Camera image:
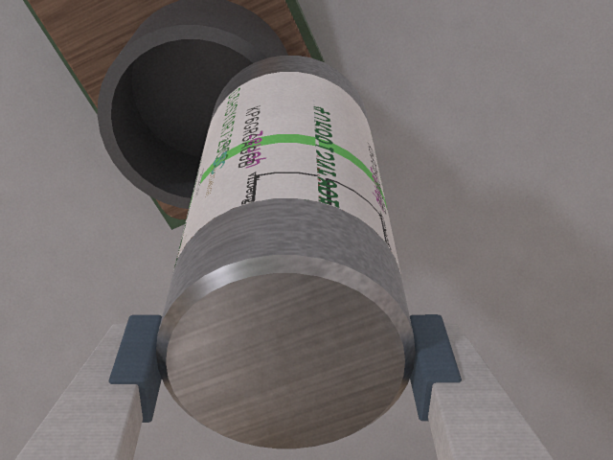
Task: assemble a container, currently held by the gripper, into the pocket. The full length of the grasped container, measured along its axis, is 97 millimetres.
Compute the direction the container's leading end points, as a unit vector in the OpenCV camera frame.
[-0.01, -0.54, 0.84]
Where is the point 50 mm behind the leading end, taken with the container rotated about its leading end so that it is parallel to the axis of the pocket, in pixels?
(290, 212)
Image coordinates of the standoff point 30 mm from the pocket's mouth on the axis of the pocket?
(183, 167)
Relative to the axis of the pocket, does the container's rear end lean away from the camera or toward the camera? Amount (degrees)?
away, 3°
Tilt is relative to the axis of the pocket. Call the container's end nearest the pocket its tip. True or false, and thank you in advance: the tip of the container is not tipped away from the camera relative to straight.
True
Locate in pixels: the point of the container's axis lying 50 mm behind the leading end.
(288, 222)
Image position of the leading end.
(290, 128)
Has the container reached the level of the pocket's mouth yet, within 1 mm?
no
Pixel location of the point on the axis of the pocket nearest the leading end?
(195, 129)
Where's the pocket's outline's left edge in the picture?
(111, 110)
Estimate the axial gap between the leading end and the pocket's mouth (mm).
4.2 mm
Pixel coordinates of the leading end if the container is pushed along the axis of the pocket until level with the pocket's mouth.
(290, 123)
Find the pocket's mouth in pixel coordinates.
(196, 123)
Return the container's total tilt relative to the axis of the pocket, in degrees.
3°
